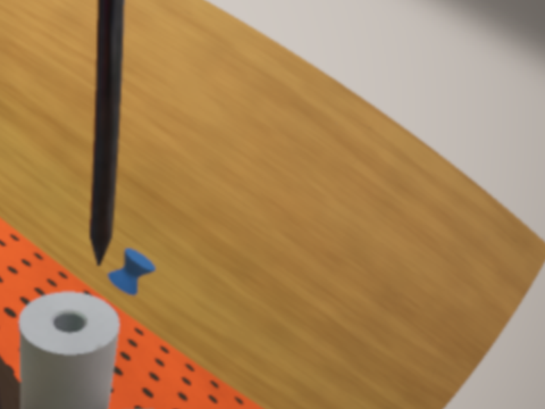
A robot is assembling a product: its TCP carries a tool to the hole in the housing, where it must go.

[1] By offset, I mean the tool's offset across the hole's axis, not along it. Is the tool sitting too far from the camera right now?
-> Yes
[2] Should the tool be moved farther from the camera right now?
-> No
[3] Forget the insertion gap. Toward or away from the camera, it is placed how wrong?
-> Too far away from the camera
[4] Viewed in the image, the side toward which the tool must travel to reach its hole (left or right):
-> Left
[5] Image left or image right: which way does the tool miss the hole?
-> Image right
